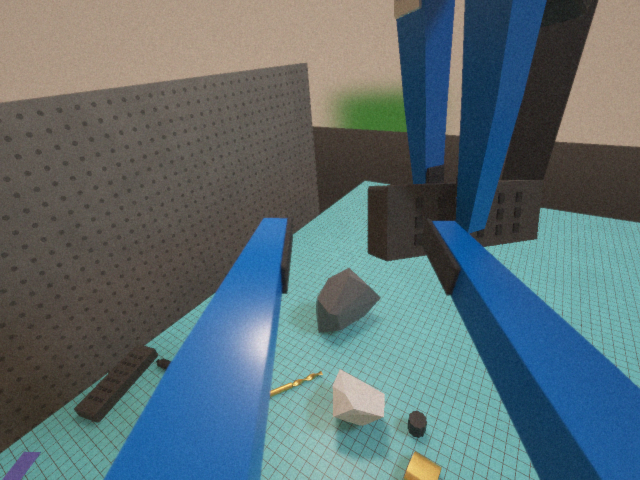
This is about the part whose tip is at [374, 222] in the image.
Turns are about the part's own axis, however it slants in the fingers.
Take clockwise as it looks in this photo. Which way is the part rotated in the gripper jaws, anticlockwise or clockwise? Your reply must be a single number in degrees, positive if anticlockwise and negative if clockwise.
+10
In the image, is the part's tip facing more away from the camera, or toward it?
toward
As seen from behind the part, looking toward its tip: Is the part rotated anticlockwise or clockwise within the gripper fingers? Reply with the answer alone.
clockwise
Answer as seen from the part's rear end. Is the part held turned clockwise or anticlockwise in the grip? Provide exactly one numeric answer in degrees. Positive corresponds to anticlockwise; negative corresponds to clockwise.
-10
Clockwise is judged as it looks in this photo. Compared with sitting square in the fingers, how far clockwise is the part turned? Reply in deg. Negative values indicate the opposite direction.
-10
